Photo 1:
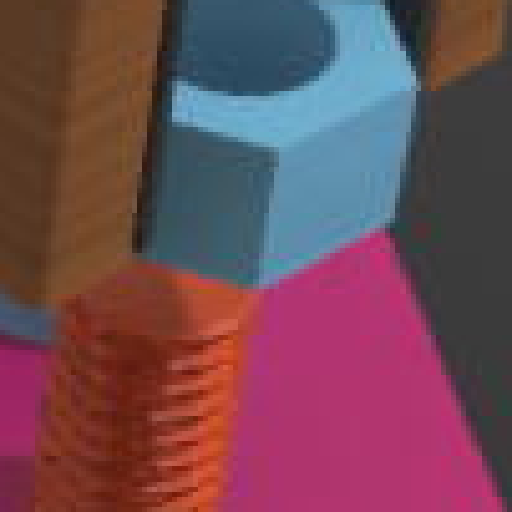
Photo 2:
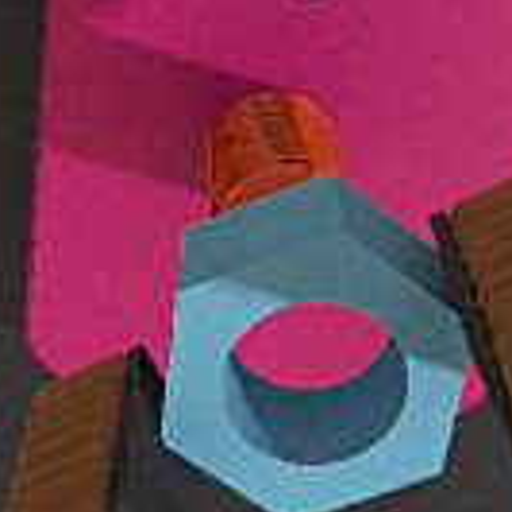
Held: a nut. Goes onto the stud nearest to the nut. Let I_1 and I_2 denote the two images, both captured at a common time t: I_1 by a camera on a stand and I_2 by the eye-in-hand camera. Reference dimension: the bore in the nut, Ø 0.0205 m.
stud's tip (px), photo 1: (161, 274)
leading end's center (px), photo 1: (210, 171)
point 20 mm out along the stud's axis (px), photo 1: (189, 112)
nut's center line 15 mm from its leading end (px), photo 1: (229, 48)
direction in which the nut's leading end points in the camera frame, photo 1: [-0.10, 0.84, 0.53]
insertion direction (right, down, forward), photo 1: [-0.12, 0.85, 0.51]
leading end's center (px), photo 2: (308, 314)
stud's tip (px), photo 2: (286, 239)
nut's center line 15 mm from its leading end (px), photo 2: (314, 377)
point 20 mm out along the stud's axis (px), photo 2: (296, 308)
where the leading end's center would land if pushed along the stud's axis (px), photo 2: (299, 262)
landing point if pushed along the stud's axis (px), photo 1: (189, 293)
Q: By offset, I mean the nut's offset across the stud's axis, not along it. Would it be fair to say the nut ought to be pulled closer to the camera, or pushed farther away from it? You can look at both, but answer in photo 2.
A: pulled
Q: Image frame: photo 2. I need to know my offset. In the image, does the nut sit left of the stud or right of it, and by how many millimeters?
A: Right of it, 1.2 mm
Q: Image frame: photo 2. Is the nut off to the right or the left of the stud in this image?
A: The right
